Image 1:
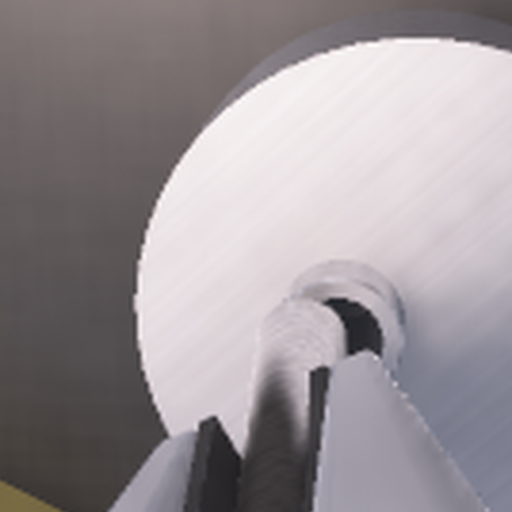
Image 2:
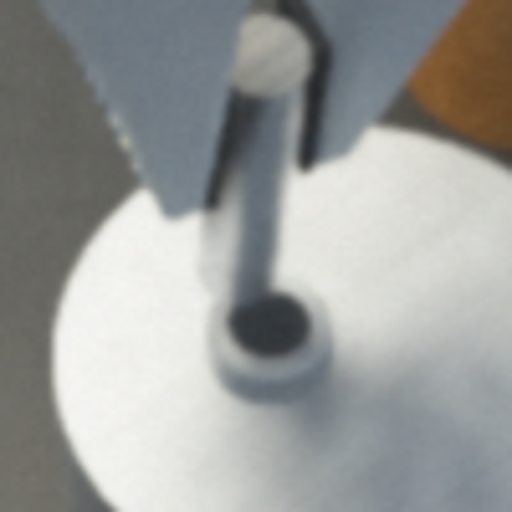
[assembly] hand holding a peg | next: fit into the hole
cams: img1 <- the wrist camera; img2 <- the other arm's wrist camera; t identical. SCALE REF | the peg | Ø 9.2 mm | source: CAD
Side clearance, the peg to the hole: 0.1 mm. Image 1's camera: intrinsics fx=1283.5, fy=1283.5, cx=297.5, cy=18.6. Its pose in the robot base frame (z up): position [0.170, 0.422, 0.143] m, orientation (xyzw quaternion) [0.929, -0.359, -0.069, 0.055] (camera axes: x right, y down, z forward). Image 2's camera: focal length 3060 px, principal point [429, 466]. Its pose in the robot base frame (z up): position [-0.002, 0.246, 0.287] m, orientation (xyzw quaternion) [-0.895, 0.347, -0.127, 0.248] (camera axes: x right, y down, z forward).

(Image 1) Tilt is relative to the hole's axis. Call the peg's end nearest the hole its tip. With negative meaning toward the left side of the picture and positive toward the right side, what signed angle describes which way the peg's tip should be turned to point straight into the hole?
+4.2°
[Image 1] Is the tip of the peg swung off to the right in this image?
No.
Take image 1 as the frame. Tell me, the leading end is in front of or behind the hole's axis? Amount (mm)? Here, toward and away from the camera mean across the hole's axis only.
2 mm in front
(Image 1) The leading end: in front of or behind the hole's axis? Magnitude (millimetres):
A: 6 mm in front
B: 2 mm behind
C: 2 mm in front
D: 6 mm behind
C
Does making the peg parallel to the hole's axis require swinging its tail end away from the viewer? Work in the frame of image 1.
no
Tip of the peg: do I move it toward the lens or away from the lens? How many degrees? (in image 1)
Away from the lens, 5.1°
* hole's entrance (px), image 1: [339, 339]
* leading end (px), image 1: [301, 340]
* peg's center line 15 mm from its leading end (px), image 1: [297, 420]
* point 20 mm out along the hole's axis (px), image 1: [327, 425]
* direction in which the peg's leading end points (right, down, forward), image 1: [0.03, -0.25, 0.97]
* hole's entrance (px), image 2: [269, 323]
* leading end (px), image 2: [237, 268]
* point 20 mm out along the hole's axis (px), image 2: [271, 213]
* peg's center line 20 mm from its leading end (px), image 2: [249, 170]
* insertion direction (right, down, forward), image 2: [-0.06, 0.53, 0.84]
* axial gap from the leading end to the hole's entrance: 7 mm
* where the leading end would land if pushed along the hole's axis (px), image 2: [237, 303]
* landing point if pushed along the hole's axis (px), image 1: [306, 316]
